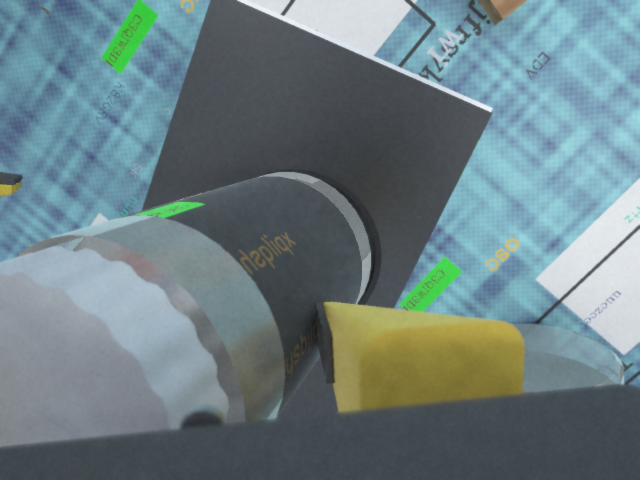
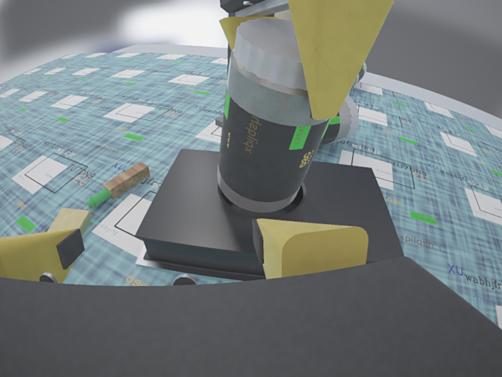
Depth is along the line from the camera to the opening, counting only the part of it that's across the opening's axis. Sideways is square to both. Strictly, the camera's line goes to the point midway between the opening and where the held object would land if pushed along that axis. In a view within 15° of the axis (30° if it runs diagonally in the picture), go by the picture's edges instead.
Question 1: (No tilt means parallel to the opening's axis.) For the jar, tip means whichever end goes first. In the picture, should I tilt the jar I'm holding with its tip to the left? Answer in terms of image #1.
Yes
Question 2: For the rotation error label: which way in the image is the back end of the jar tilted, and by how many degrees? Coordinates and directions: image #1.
Left, 11°
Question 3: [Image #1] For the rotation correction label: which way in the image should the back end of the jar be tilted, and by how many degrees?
Right, 11°
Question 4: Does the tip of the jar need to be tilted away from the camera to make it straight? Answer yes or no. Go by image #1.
yes
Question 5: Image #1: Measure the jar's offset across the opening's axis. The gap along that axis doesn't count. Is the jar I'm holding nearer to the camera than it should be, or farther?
It's nearer than it should be.
